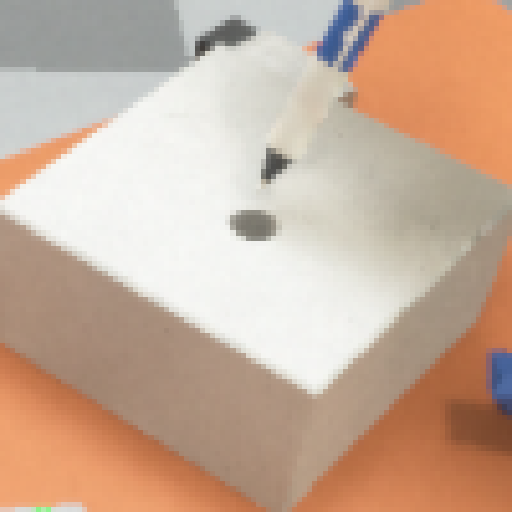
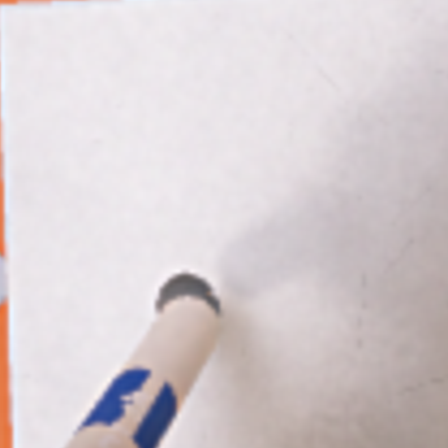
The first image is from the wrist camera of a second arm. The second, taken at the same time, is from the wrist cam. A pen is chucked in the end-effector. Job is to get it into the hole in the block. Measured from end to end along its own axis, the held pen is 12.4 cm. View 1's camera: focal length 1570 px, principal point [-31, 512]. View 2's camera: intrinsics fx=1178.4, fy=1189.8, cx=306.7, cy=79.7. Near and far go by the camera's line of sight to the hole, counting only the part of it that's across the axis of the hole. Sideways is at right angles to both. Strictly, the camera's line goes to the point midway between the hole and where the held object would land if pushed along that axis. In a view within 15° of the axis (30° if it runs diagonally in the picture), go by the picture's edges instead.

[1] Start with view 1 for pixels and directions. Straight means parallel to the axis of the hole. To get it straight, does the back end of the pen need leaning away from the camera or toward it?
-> Toward the camera
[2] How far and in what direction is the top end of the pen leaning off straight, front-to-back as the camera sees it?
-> 9° away from the camera
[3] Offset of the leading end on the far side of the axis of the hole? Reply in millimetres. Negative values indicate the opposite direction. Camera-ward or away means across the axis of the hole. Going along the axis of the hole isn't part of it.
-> 6.9
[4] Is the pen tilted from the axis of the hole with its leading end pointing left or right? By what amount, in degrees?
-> left, 16°
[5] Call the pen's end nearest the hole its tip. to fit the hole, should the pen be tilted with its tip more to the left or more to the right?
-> right
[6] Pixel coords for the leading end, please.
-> [259, 189]
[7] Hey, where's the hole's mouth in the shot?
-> [253, 224]
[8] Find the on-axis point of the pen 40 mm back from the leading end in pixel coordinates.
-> [354, 24]
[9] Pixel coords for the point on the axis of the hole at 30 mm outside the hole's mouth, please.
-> [280, 104]
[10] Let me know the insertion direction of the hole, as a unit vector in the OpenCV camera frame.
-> [-0.03, 0.64, 0.77]
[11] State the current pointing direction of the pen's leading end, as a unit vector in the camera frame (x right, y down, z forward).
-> [-0.33, 0.66, 0.67]
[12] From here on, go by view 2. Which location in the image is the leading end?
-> [211, 293]
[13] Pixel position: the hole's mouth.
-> [187, 310]
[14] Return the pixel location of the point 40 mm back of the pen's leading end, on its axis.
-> [119, 438]
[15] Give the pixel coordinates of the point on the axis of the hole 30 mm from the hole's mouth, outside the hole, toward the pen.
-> [59, 362]
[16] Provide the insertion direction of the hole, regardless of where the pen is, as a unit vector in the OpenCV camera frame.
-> [0.41, -0.03, 0.91]
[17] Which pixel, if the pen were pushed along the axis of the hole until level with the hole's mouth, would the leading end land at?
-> [224, 288]
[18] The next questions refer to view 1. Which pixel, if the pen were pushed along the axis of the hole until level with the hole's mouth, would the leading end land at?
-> [256, 204]
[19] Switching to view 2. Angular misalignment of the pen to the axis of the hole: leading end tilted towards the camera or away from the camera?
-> away
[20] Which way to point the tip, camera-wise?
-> Toward the camera.
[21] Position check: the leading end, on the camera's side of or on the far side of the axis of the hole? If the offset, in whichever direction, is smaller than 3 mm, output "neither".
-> camera's side
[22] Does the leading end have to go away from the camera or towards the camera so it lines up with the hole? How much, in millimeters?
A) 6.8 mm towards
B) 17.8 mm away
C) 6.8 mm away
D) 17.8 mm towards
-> C
